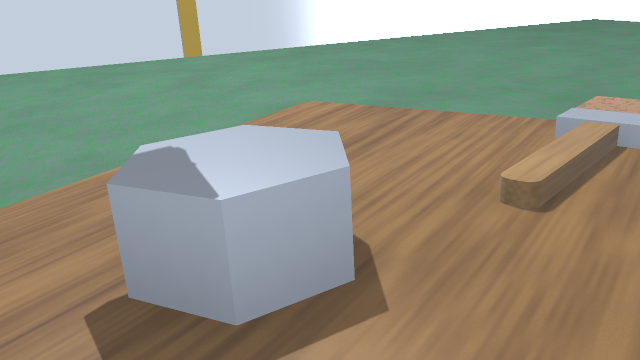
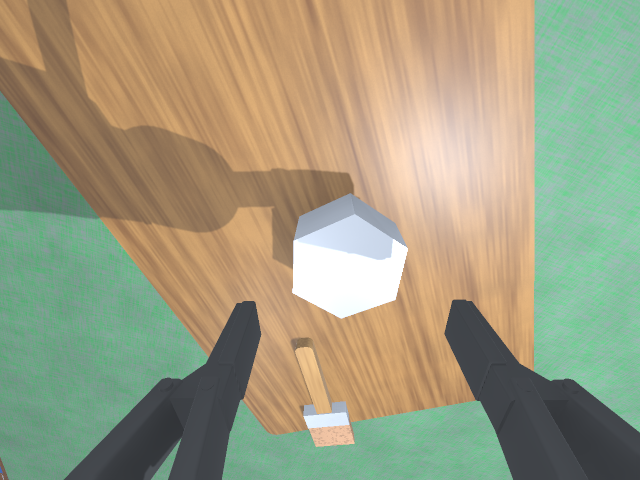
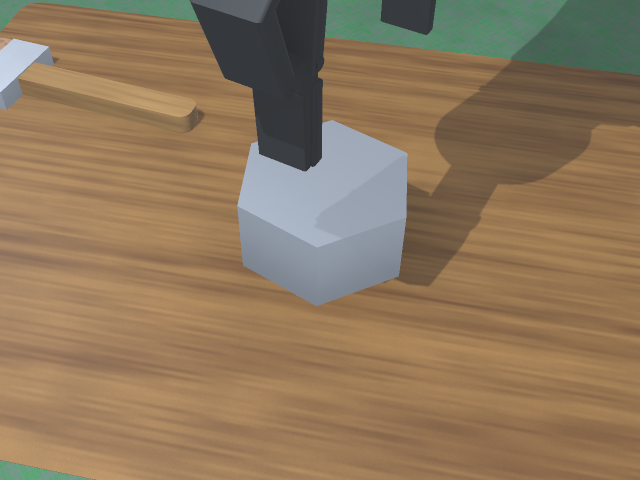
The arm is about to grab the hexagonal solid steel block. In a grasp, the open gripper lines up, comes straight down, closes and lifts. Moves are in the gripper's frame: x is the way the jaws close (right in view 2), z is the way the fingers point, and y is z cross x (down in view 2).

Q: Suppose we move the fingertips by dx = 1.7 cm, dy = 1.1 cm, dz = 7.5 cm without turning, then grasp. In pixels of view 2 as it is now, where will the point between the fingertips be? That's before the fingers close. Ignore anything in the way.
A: (366, 257)

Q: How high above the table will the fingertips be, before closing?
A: 2.4 cm

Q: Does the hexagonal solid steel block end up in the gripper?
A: No.

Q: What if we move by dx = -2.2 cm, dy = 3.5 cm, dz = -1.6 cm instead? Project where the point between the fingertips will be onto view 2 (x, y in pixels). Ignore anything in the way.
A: (309, 391)

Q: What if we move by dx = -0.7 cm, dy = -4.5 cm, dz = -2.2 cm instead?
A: (339, 268)
